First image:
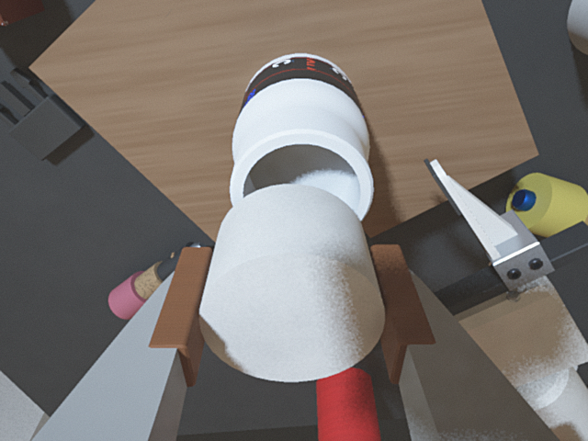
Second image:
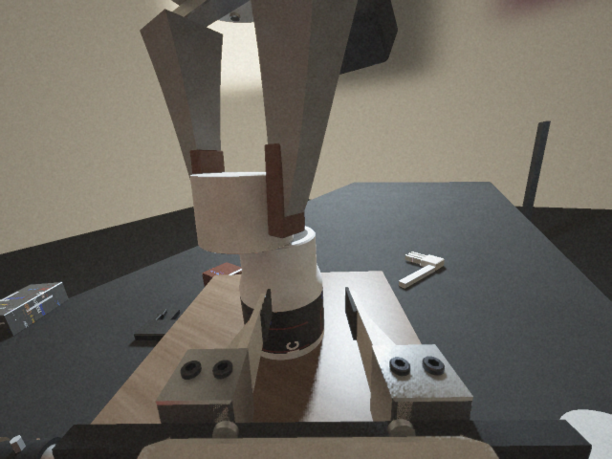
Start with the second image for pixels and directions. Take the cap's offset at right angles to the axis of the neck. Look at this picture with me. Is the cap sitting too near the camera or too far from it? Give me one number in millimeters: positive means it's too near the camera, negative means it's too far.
+9.2 mm
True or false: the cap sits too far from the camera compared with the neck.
False
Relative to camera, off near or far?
Near
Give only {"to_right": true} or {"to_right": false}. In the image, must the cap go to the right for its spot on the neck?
{"to_right": true}
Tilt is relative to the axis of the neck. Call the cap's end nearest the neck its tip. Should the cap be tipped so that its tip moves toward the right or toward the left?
Its tip should move toward the right.
